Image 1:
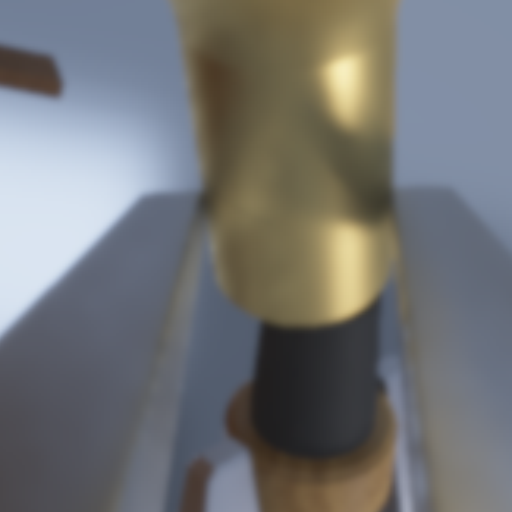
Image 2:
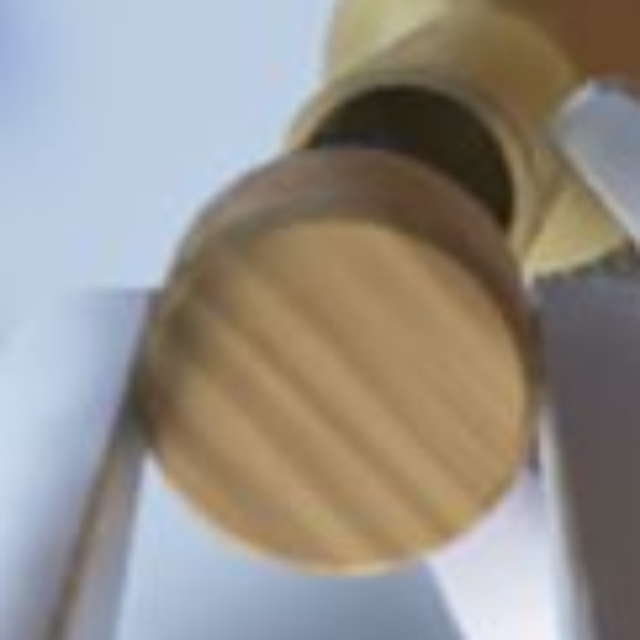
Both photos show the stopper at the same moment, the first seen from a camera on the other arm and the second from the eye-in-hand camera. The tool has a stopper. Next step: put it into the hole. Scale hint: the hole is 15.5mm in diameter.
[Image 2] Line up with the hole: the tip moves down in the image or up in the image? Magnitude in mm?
0.6 mm up
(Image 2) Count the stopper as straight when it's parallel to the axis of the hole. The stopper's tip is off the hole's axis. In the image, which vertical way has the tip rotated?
Up
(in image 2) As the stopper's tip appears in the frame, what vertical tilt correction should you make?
Tip tilted down
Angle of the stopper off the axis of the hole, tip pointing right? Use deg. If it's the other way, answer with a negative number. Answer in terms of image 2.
-11
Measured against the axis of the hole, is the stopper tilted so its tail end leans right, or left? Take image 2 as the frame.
right
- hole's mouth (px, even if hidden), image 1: [303, 261]
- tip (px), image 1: [324, 285]
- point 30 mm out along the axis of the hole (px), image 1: [314, 430]
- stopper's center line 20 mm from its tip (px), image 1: [311, 420]
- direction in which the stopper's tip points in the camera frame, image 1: [0.08, -0.81, -0.58]
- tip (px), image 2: [357, 222]
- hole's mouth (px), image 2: [403, 198]
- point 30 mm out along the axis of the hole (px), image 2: [286, 321]
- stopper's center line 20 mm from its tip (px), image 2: [345, 330]
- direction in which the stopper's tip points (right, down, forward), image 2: [0.00, -0.39, 0.92]
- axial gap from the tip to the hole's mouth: 4.7 mm
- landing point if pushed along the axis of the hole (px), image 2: [372, 206]
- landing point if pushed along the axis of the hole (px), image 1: [322, 254]
